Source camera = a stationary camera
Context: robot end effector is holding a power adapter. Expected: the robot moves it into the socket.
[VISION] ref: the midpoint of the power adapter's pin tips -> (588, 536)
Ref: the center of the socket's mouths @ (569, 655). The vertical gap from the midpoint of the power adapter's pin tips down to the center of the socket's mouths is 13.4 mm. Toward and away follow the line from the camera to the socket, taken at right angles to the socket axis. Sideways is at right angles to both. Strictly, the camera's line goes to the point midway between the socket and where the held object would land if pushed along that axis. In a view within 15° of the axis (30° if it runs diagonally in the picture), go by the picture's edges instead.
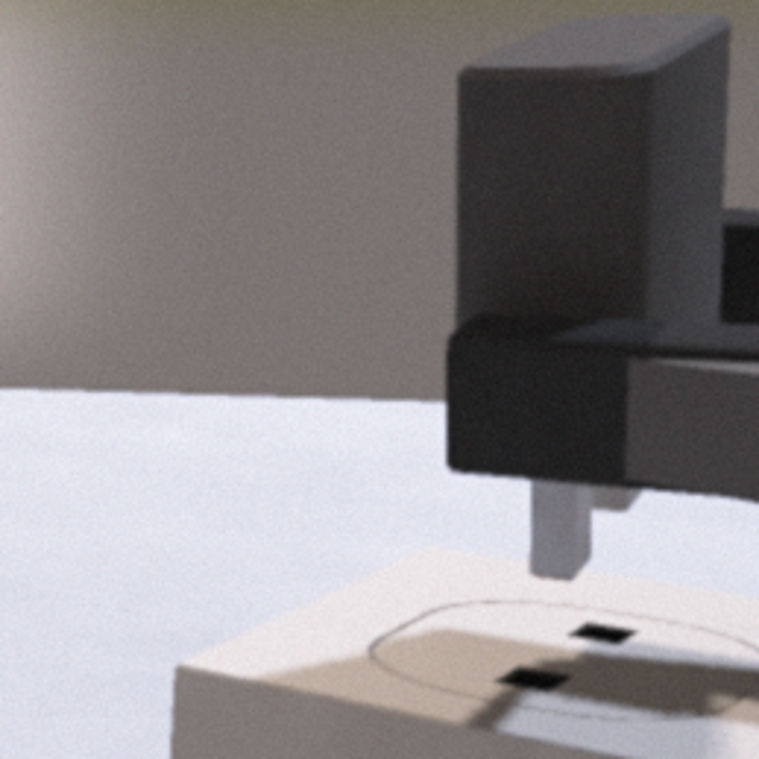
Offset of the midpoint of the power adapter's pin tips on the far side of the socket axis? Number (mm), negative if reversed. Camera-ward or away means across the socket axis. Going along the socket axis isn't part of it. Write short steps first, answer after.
Tip at (588, 536), socket at (569, 655)
Gap along the axis ≈ 13.4 mm
Pushed straight in, it lands at (576, 667)
Its miss has a component of 11.0 px to the near side
Scale that way ≈ 2.57 px/mm
Offset = 11.0 / 2.57 = 4.3 mm
Final answer: -4.3

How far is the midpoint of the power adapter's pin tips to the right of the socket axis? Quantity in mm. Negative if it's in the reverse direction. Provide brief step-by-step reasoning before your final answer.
Tip at (588, 536), socket at (569, 655)
Gap along the axis ≈ 13.4 mm
Pushed straight in, it lands at (576, 667)
Its miss has a component of 7.9 px right
Scale that way ≈ 11.02 px/mm
Offset = 7.9 / 11.02 = 0.7 mm
Final answer: 0.7

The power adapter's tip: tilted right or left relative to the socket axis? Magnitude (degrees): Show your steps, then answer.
Tip at (588, 536)
30 mm back along its center line: (595, 236)
If it were straight, that would be at (615, 232)
The difference has a component of 19.0 px left
At about 11.61 px/mm, that's 19.0 / 11.61 = 1.6 mm
Its upper end leans asin(1.6 / 30) = 3° that way, so its tip points right
Final answer: right, 3 deg

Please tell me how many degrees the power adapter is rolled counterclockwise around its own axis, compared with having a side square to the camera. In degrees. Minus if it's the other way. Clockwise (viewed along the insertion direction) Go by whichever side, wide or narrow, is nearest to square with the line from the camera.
-12

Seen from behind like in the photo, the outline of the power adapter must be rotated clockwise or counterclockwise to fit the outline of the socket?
clockwise

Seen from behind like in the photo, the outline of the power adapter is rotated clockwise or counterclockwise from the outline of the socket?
counterclockwise

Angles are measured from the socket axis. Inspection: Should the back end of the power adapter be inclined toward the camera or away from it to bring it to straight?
The back end should be inclined 6° away from the camera.

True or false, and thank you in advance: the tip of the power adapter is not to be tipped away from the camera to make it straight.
True
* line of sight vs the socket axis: 75 deg
